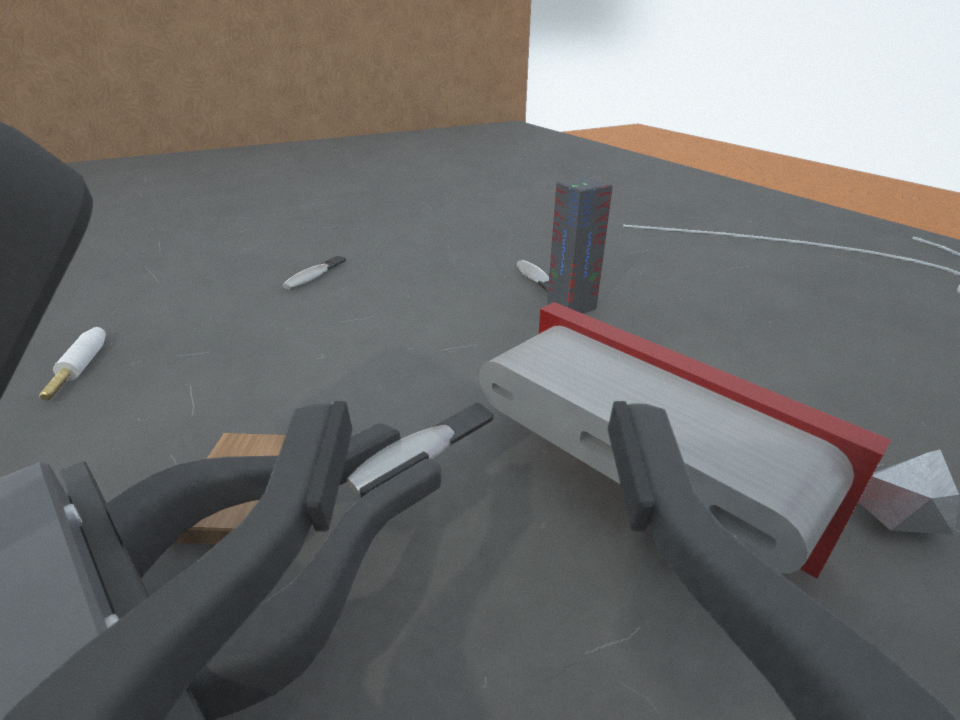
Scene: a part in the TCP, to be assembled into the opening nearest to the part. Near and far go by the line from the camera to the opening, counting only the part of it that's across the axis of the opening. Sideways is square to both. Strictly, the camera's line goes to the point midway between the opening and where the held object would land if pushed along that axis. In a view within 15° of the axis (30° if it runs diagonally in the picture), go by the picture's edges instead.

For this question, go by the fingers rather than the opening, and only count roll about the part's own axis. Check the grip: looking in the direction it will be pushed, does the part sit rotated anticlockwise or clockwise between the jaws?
It sits rotated clockwise between the jaws.

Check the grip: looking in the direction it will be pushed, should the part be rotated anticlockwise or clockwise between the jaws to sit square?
It should be rotated anticlockwise between the jaws.
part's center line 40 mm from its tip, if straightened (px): [377, 476]

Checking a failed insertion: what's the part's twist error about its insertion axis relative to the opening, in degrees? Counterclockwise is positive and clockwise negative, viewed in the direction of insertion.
-7.0°

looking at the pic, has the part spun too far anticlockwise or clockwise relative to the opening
clockwise
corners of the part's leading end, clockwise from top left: [479, 402], [494, 414], [493, 418], [478, 406]
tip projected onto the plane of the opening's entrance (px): [499, 402]
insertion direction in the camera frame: [0.71, -0.37, 0.60]

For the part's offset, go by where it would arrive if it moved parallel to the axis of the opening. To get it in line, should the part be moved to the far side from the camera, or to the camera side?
To the camera side, 4 mm.

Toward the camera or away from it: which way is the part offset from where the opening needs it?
Away
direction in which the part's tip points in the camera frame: [0.73, -0.36, 0.57]
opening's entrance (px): [502, 392]
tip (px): [486, 410]
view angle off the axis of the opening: 53.0°

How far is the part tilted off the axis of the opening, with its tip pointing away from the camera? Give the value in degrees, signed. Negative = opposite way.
-1.4
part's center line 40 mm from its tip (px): [374, 474]
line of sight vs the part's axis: 56.8°
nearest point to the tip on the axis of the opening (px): [489, 400]
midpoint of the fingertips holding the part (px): [413, 450]
